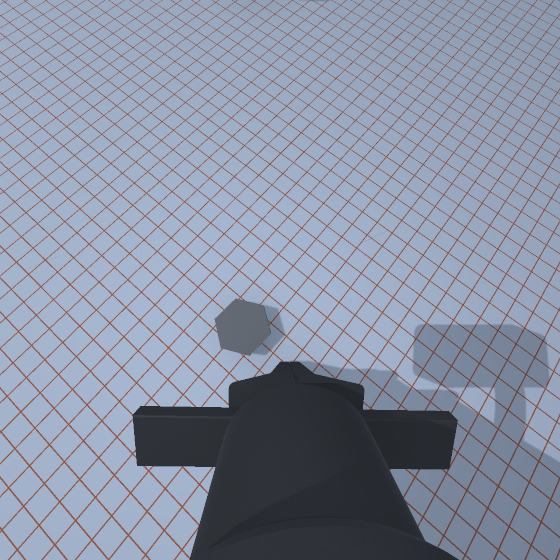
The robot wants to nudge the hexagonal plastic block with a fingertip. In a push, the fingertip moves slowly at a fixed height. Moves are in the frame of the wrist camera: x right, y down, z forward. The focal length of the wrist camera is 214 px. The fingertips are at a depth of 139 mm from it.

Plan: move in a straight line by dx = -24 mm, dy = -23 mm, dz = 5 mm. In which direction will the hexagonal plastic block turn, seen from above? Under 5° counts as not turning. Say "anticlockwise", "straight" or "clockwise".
straight

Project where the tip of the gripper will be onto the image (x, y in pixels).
[253, 335]

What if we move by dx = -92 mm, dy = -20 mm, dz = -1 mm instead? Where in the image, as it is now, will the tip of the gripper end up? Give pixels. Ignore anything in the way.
[146, 342]
